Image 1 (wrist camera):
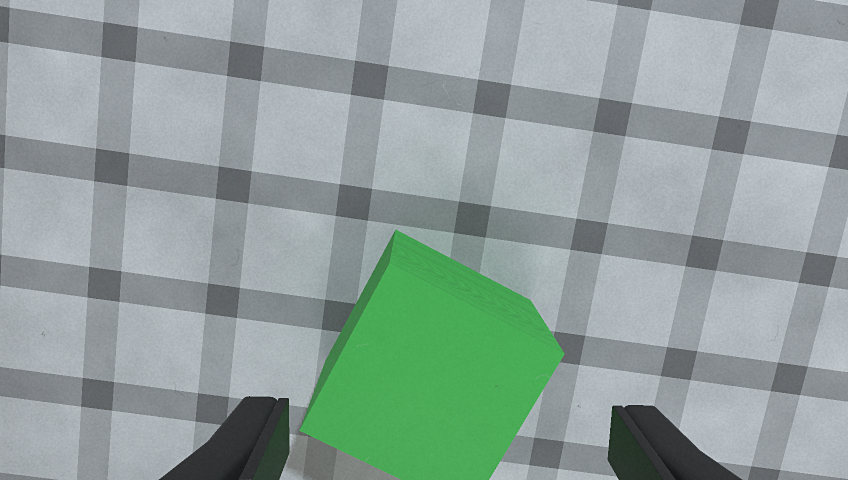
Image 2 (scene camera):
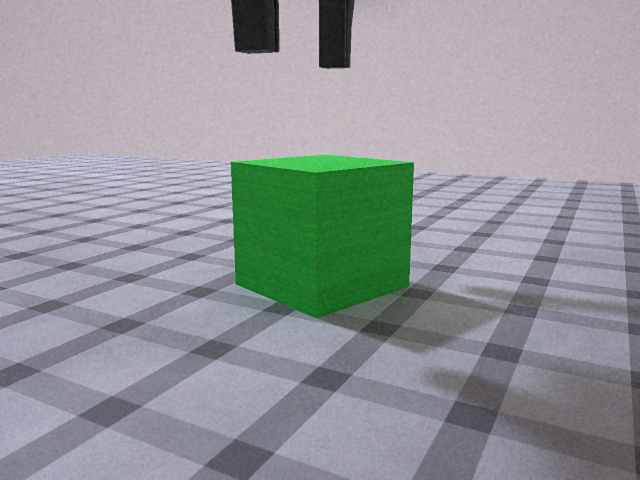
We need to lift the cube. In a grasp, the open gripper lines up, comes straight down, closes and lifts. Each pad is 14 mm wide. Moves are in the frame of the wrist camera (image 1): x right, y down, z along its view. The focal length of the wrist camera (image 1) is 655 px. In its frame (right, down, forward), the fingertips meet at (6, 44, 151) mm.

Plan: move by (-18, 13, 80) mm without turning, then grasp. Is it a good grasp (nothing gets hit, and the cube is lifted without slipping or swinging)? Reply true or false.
false

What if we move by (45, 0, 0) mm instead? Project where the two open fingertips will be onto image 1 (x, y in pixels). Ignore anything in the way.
(486, 425) and (804, 432)

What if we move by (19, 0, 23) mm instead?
(380, 400) and (657, 407)
